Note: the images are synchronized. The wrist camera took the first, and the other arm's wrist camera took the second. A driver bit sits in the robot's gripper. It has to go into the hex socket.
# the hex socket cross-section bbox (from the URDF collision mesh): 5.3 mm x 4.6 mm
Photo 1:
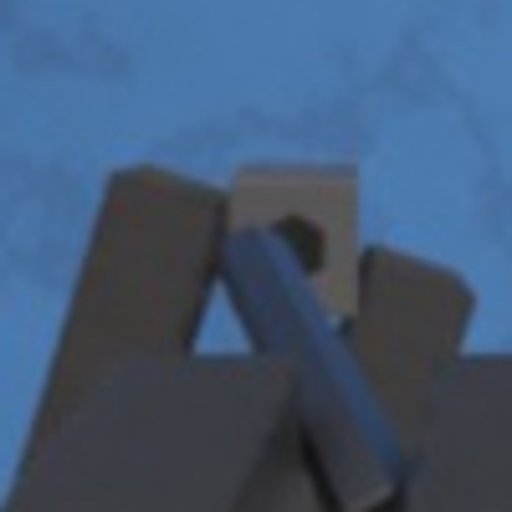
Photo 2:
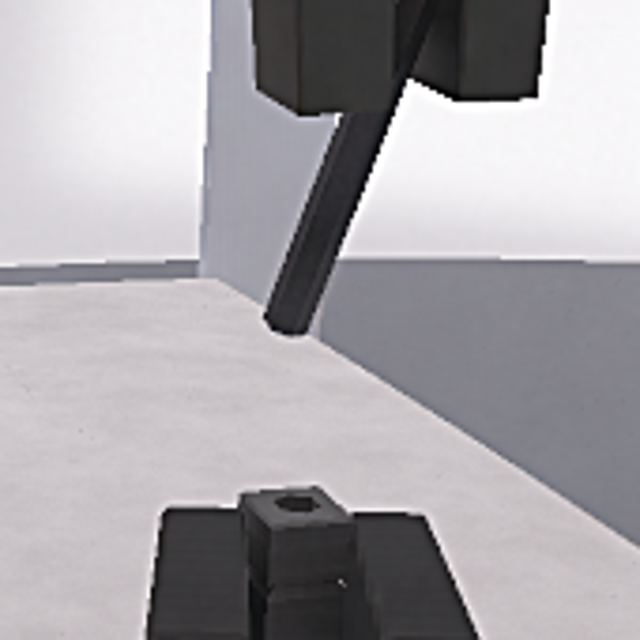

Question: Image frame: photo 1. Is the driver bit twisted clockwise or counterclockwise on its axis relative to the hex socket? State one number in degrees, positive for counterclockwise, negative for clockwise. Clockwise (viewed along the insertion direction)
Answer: 0
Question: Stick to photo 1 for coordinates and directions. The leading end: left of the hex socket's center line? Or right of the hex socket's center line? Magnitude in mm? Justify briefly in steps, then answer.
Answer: Leading end at [250, 256], hex socket at [293, 248]
Gap along the axis ≈ 18.4 mm
Pushed straight in, it lands at [264, 229]
Its miss has a component of 28.6 px left
Scale that way ≈ 13.91 px/mm
Offset = 28.6 / 13.91 = 2.1 mm
Answer: 2.1 mm left
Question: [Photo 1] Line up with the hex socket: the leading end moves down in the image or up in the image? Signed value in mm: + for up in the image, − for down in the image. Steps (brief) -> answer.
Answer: Leading end at [250, 256], hex socket at [293, 248]
Gap along the axis ≈ 18.4 mm
Pushed straight in, it lands at [264, 229]
Its miss has a component of 19.5 px up in the image
Scale that way ≈ 13.78 px/mm
Offset = 19.5 / 13.78 = 1.4 mm
Answer: -1.4
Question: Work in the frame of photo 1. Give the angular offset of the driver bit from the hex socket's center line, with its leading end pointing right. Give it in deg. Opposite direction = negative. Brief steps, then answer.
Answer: Leading end at [250, 256]
30 mm back along its center line: [358, 469]
If it were straight, that would be at [215, 325]
The difference has a component of 135.8 px right
At about 21.53 px/mm, that's 135.8 / 21.53 = 6.3 mm
Its rear end leans asin(6.3 / 30) = 12° that way, so its leading end points left
Answer: -12
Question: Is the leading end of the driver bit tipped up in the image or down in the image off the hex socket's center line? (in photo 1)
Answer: up
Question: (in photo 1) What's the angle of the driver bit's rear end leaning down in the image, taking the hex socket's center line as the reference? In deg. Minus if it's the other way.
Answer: 14
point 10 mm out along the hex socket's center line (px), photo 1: [289, 263]
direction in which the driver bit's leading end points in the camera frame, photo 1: [-0.33, -0.44, 0.84]
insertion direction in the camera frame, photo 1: [-0.13, -0.22, 0.97]
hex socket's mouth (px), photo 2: [297, 503]
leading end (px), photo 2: [283, 328]
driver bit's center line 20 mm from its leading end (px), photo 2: [355, 145]
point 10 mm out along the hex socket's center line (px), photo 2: [302, 412]
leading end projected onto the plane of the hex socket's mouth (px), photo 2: [273, 500]
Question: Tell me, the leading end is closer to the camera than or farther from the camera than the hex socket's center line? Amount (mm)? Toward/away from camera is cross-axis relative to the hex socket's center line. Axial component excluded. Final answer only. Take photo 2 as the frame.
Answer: 0.5 mm farther
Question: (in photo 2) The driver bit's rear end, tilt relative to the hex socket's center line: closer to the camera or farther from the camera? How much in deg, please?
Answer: 8° closer
